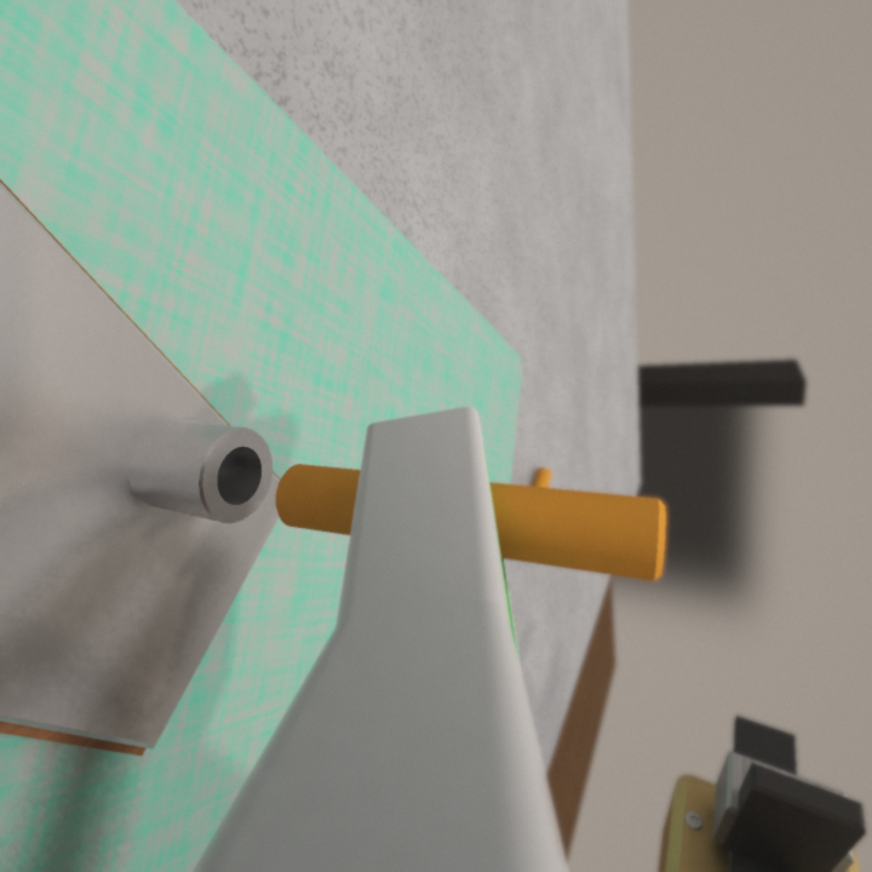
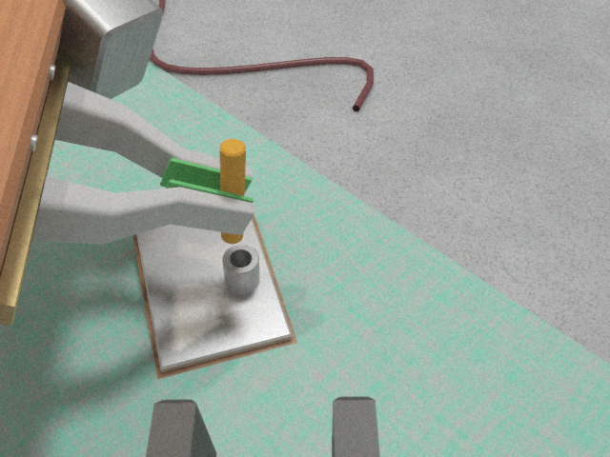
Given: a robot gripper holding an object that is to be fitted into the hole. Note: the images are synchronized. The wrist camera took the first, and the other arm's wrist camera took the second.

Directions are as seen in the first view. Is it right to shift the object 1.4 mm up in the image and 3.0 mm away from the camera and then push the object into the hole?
No. Tilt the object's back end 3° down in the image, pivoting on its tip. Then make that move, and slide it straight in.
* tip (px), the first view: (292, 494)
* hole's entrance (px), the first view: (240, 475)
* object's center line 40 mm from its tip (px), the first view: (573, 529)
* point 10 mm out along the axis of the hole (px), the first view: (289, 484)
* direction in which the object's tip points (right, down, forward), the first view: [-0.93, -0.06, 0.36]
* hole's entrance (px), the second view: (240, 258)
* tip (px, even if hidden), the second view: (232, 236)
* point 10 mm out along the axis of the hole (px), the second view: (239, 244)
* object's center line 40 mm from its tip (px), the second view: (232, 166)
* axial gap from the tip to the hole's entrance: 13.4 mm
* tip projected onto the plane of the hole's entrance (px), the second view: (233, 255)
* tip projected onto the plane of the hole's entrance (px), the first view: (224, 481)
